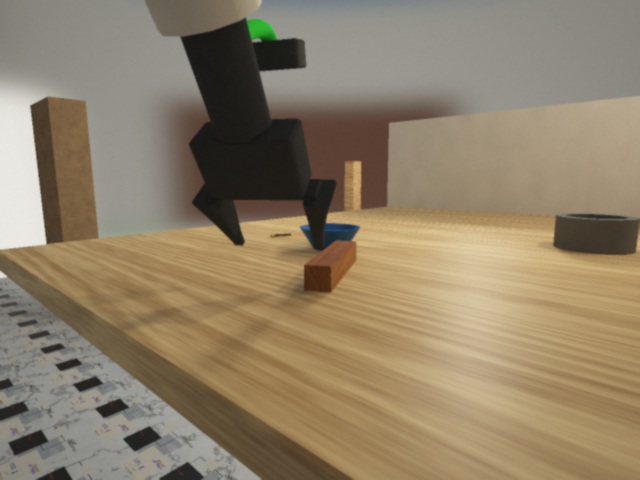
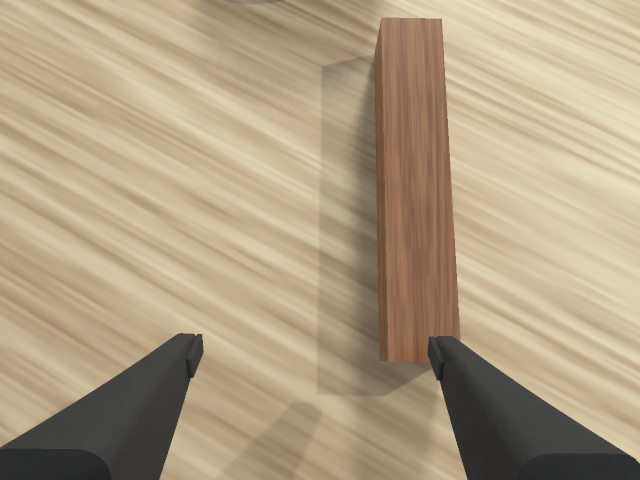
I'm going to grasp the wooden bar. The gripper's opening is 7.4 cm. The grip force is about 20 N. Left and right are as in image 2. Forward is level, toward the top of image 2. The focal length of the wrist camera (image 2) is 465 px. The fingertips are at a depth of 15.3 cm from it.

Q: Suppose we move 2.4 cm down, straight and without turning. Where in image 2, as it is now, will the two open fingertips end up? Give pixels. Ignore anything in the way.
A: (218, 344) and (412, 346)

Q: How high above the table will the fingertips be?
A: 1.8 cm

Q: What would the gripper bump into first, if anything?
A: The wooden bar
